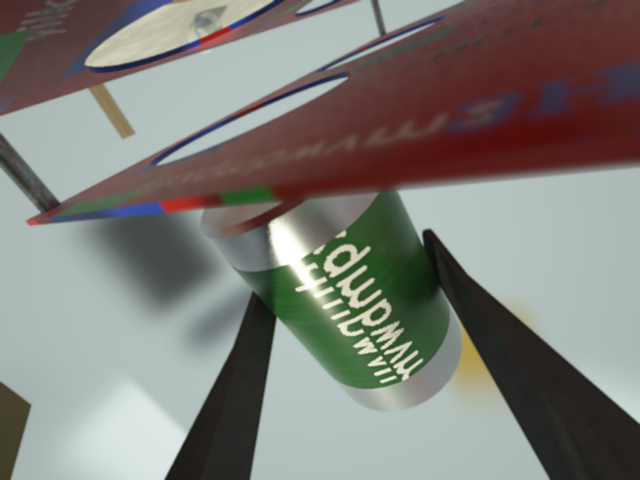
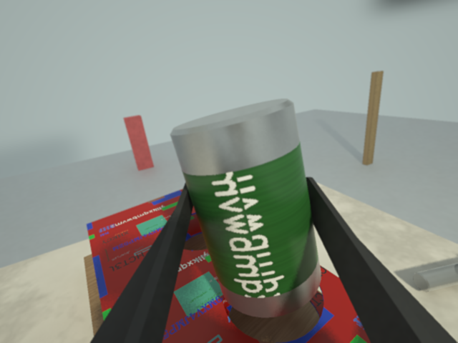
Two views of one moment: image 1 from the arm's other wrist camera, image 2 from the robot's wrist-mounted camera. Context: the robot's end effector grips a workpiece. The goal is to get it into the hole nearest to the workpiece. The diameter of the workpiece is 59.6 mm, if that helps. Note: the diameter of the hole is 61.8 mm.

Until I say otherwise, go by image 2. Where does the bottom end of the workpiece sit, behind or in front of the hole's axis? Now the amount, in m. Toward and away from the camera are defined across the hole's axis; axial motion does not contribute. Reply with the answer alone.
0.0009 m in front
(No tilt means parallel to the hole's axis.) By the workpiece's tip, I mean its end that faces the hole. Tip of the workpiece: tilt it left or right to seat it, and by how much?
Left by 8°
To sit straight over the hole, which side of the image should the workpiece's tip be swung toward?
Left
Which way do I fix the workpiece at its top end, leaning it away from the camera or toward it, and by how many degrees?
Toward the camera, 3°
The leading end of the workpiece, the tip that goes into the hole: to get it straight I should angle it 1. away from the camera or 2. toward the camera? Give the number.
1
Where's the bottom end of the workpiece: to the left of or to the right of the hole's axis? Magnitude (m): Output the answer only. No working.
0.0006 m left
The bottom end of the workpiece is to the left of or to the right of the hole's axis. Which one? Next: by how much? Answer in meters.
0.0006 m left
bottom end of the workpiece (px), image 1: [276, 167]
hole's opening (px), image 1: [253, 121]
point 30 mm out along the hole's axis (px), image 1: [294, 209]
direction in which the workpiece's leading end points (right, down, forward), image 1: [-0.48, -0.72, -0.50]
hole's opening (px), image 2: [271, 291]
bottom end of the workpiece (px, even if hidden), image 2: [269, 275]
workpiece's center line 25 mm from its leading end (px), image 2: [260, 240]
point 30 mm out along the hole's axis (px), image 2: [268, 254]
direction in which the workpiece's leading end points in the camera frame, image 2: [0.24, 0.92, 0.30]
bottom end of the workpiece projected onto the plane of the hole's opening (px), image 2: [270, 292]
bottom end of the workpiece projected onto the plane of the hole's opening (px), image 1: [254, 120]
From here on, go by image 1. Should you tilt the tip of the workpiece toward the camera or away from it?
away
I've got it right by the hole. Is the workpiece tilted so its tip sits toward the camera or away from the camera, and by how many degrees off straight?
Tip toward the camera, 2°
